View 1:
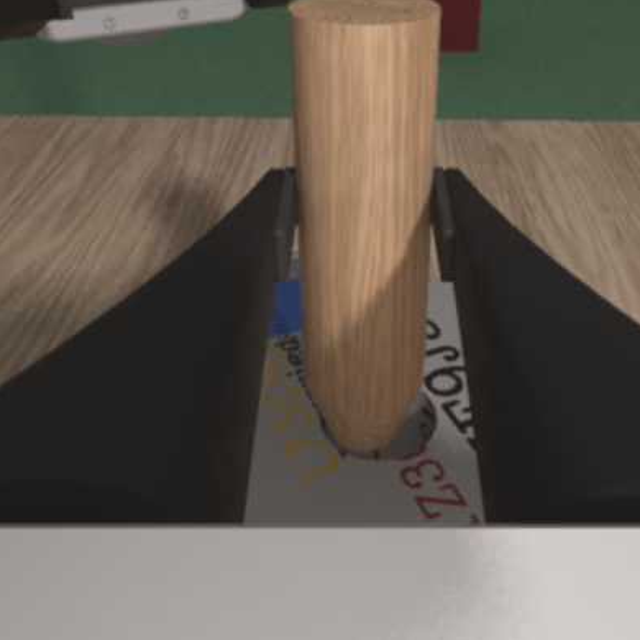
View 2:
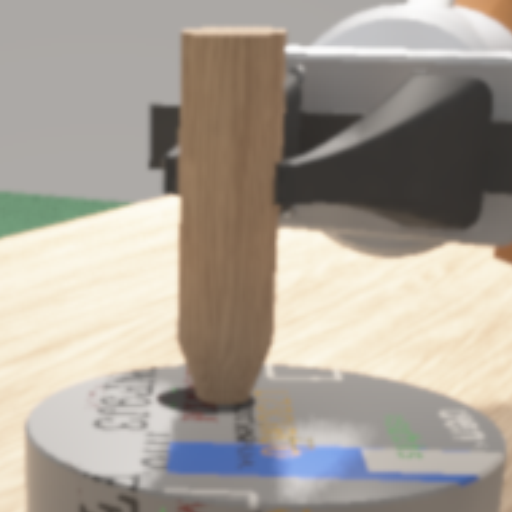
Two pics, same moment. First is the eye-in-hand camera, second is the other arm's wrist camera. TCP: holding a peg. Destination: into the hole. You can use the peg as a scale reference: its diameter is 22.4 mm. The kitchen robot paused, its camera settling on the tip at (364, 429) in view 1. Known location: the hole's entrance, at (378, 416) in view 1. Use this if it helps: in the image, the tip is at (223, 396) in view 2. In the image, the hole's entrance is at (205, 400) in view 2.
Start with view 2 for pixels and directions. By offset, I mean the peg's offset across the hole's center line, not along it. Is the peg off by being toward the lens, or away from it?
Away from the lens, 2.5 mm.

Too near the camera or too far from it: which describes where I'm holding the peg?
Too far from it.

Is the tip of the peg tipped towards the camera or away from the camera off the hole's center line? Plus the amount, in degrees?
away, 1.7°

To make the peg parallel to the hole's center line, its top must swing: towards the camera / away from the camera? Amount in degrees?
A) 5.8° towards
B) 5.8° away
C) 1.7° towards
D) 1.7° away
D

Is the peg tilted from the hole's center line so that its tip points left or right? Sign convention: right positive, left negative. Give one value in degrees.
+0.8

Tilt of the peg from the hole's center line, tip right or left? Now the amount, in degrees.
right, 0.8°
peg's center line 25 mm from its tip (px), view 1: (364, 321)
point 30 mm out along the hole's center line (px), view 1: (379, 289)
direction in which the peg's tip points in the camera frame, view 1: [0.00, 0.90, 0.45]
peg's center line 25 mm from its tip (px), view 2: (226, 291)
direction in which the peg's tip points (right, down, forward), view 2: [0.01, 0.92, 0.38]
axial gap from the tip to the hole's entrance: 0.3 mm
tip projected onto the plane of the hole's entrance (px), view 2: (223, 397)
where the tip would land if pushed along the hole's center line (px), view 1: (364, 430)
